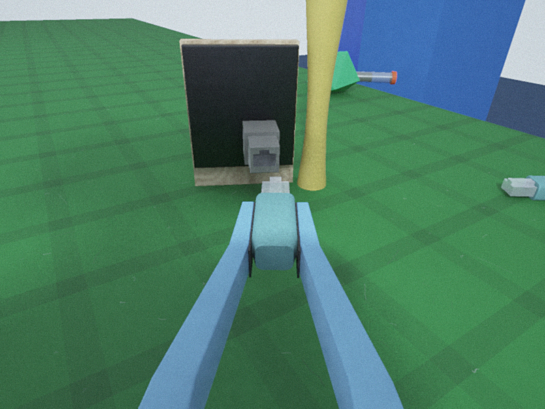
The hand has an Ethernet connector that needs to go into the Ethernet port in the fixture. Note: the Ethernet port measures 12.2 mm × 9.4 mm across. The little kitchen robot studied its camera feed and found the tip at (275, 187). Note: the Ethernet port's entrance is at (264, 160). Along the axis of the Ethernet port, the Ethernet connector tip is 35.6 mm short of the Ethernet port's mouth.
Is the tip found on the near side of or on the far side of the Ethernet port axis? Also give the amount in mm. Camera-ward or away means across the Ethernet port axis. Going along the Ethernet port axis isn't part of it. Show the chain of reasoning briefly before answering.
Tip at (275, 187), Ethernet port at (264, 160)
Gap along the axis ≈ 35.6 mm
Pushed straight in, it lands at (267, 155)
Its miss has a component of 3.8 px to the near side
Scale that way ≈ 1.74 px/mm
Offset = 3.8 / 1.74 = 2.2 mm
Answer: Near side, 2.2 mm
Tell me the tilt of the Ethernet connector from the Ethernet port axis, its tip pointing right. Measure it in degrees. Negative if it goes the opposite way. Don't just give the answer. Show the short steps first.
Tip at (275, 187)
30 mm back along its center line: (274, 226)
If it were straight, that would be at (285, 226)
The difference has a component of 10.3 px left
At about 2.69 px/mm, that's 10.3 / 2.69 = 3.8 mm
Its tail end leans asin(3.8 / 30) = 7° that way, so its tip points right
Answer: 7
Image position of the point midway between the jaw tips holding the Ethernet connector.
(275, 214)
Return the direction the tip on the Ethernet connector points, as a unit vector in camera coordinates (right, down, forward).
[0.02, -0.52, 0.85]
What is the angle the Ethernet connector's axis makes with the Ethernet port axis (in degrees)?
7°
